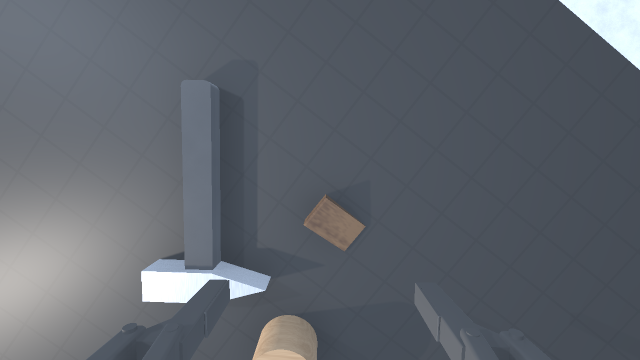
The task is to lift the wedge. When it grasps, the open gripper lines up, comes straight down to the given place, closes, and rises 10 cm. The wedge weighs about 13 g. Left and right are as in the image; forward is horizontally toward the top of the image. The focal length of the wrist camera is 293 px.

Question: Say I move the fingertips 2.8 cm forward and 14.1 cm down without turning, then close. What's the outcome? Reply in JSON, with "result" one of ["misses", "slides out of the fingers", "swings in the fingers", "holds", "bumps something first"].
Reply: {"result": "slides out of the fingers"}

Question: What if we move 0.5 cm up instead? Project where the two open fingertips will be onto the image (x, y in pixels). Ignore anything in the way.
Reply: (227, 294) and (417, 297)

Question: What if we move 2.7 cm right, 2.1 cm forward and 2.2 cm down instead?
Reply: (287, 237) and (451, 239)

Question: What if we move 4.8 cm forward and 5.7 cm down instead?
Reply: (253, 184) and (391, 185)

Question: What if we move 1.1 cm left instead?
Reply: (208, 290) and (392, 292)

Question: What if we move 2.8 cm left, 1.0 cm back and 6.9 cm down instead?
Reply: (222, 258) and (348, 259)

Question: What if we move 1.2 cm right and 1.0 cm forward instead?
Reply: (252, 272) and (438, 274)

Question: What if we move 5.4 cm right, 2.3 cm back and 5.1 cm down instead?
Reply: (331, 286) and (468, 287)
